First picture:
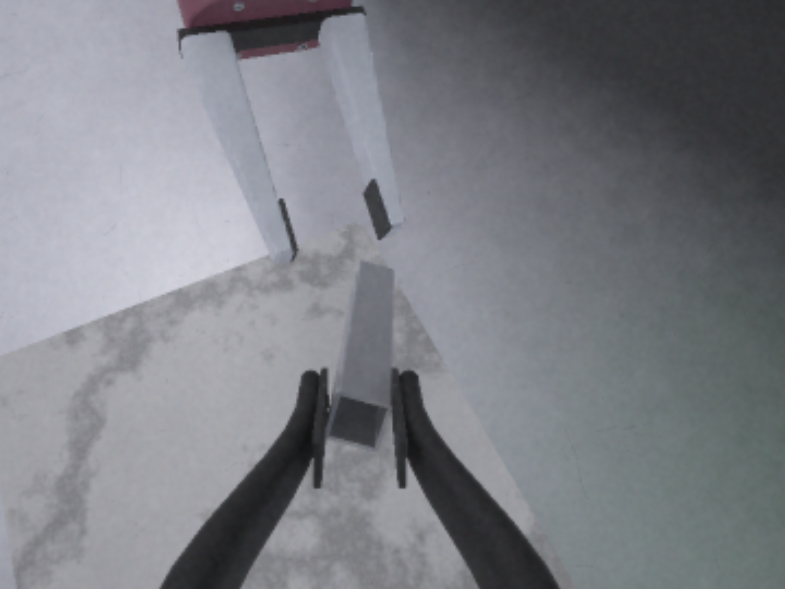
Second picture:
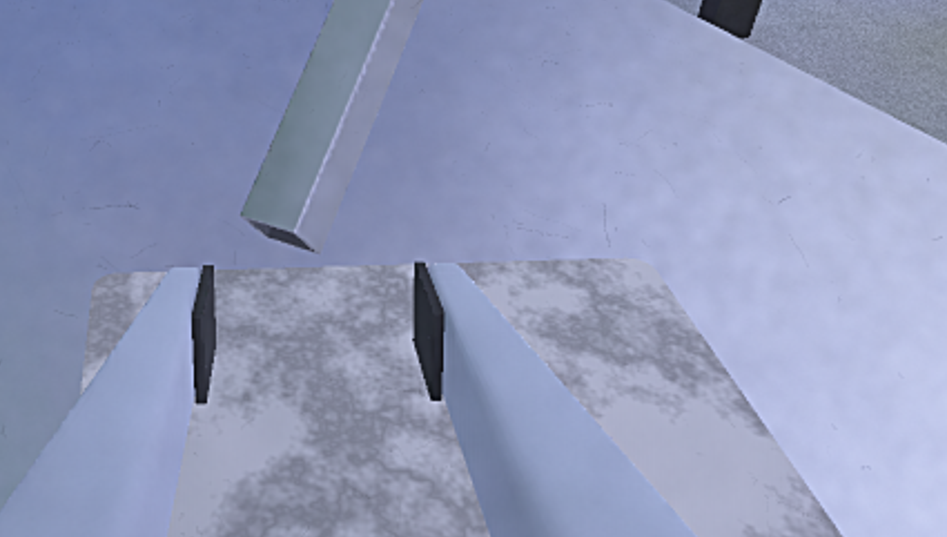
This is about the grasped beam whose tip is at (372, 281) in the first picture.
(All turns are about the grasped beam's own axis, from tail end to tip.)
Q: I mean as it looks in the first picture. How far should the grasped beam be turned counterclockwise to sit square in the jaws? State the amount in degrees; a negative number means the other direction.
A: 15
